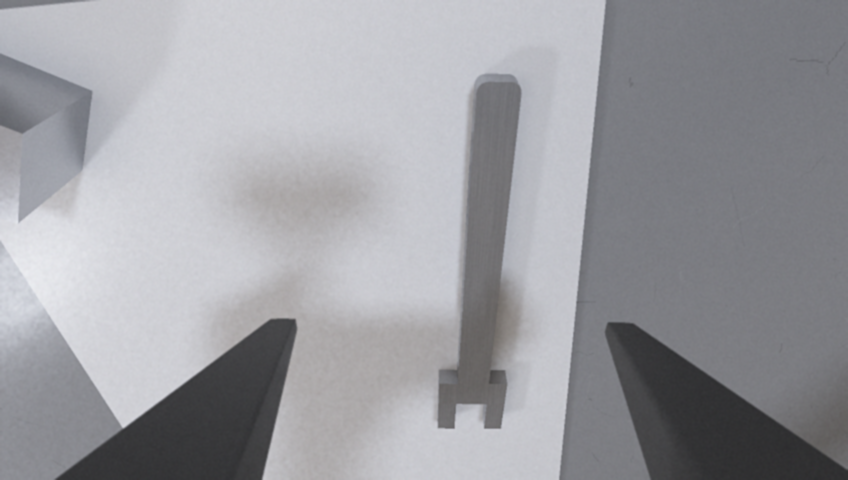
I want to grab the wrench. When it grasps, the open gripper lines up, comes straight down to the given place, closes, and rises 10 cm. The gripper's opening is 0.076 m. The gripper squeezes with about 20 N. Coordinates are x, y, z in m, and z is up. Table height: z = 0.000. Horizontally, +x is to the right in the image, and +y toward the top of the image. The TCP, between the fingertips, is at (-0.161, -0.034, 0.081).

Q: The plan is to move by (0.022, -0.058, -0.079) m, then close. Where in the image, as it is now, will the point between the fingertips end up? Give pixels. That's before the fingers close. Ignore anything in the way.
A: (491, 298)

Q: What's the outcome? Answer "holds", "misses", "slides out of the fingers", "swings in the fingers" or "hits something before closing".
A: holds

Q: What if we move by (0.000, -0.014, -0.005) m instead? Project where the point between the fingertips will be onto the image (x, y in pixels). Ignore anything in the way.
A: (449, 352)

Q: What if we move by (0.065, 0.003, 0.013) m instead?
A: (745, 357)
